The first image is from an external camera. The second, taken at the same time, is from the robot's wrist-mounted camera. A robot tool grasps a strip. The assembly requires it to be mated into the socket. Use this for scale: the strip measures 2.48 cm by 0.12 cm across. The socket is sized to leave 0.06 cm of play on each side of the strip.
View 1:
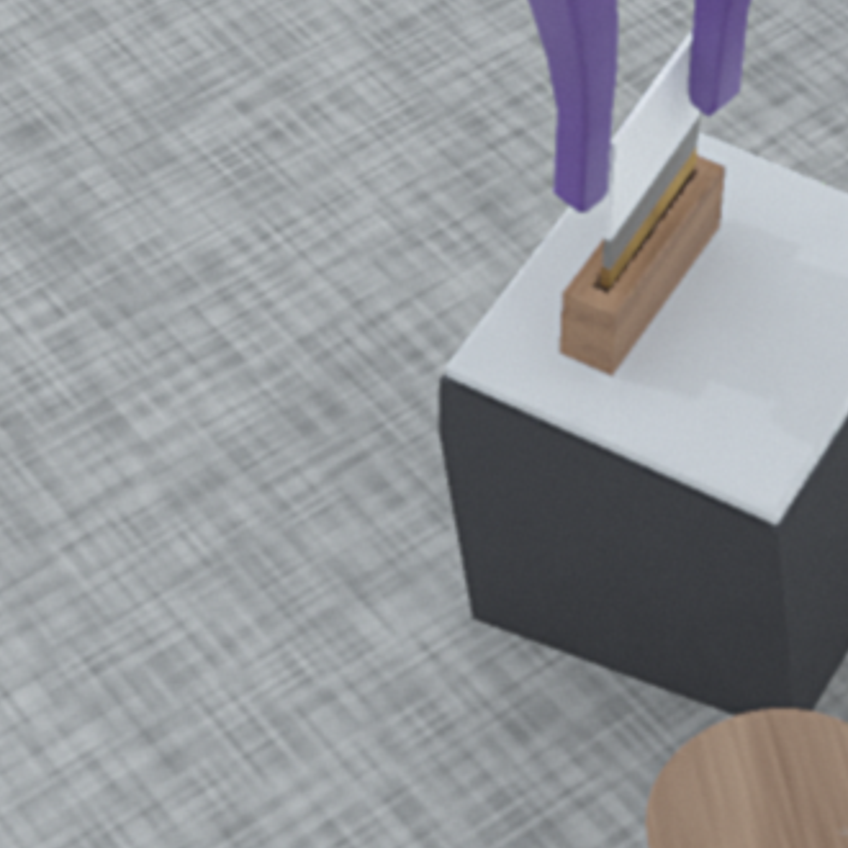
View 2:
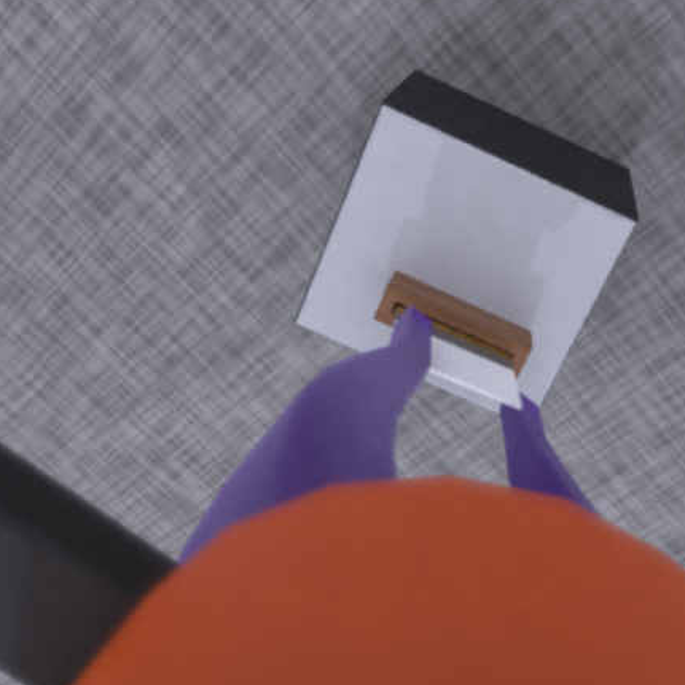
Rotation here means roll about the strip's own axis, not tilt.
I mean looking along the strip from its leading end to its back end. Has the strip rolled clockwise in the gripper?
Yes
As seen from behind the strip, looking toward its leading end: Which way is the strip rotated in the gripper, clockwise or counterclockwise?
Counterclockwise
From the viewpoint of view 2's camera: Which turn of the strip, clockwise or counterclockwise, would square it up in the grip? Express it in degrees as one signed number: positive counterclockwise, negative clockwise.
-15.5
